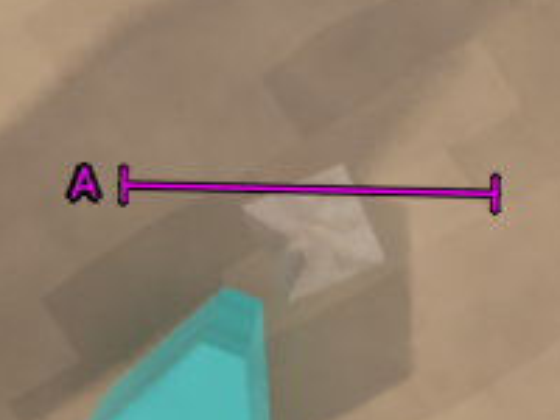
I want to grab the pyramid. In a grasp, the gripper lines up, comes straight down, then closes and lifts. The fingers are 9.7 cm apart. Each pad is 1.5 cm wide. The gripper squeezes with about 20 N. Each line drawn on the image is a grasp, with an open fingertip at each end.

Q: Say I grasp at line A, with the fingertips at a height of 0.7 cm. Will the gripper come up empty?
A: Yes.
